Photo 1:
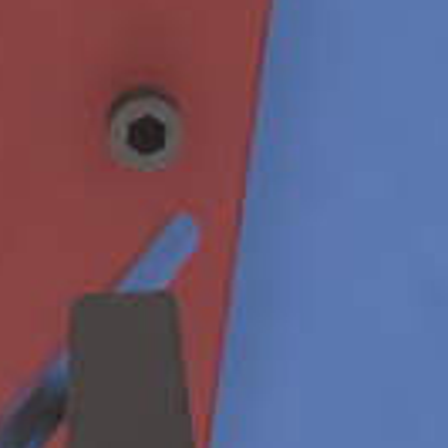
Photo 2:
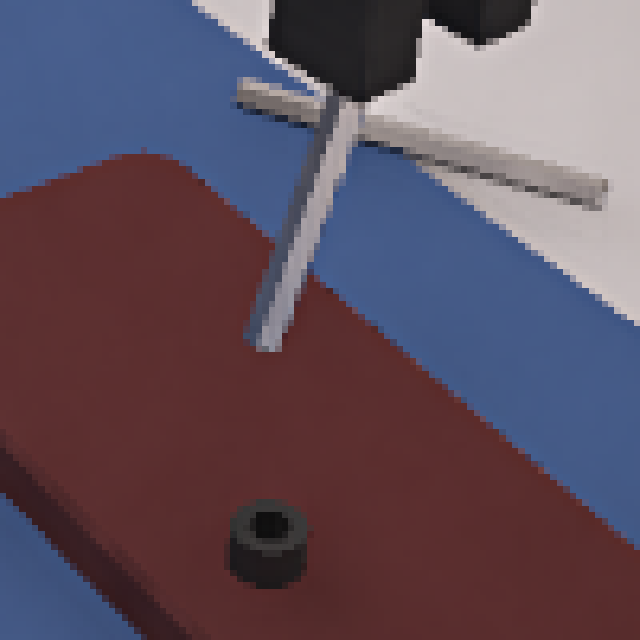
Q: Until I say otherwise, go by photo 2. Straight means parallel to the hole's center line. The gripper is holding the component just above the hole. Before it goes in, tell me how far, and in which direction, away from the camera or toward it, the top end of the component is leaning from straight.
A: 18 degrees, away from the camera
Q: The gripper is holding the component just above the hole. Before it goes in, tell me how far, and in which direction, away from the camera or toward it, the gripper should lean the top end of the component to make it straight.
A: 18 degrees, toward the camera
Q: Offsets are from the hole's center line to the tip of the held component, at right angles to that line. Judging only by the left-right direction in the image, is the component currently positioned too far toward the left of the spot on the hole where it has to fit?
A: Yes
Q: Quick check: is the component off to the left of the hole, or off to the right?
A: It's off to the left.
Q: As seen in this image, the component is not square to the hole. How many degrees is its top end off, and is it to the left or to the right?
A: 14 degrees, to the right
